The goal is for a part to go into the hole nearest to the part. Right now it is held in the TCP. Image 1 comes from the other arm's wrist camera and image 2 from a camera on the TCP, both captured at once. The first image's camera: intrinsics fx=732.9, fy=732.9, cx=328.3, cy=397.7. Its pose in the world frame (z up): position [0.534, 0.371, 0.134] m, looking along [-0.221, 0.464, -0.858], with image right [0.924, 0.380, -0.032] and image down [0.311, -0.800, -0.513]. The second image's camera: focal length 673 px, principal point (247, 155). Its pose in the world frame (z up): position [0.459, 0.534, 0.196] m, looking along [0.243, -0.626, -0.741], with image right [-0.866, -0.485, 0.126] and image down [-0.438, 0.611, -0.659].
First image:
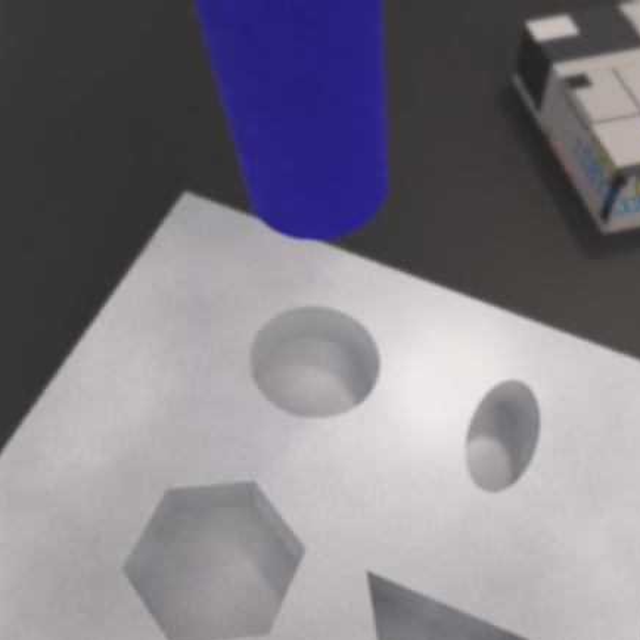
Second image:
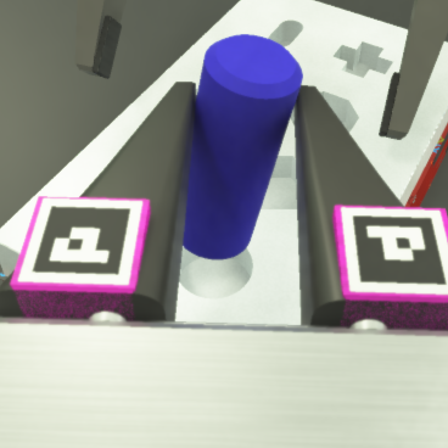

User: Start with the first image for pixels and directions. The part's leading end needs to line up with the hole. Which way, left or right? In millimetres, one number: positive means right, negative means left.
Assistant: 2.0

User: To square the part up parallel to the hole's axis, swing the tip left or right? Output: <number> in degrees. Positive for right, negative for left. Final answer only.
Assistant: -10

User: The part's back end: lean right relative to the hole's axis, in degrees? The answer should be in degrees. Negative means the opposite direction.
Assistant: -10

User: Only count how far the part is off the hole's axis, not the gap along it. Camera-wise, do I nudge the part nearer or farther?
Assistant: nearer

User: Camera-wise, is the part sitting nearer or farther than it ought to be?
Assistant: farther

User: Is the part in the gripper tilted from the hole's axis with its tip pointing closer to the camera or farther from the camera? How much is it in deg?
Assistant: farther, 3 deg

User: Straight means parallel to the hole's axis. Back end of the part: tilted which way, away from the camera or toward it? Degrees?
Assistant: Toward the camera, 3°
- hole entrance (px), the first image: (315, 359)
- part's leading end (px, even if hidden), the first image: (318, 193)
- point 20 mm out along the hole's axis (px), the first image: (322, 291)
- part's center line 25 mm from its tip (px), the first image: (296, 47)
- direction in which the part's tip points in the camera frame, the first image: [0.10, 0.43, 0.90]
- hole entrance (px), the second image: (213, 265)
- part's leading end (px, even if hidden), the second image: (211, 232)
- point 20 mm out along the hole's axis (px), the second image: (213, 221)
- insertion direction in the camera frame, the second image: [-0.03, 0.71, 0.71]
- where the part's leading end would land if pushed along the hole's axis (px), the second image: (212, 297)
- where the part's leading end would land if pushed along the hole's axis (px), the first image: (308, 308)
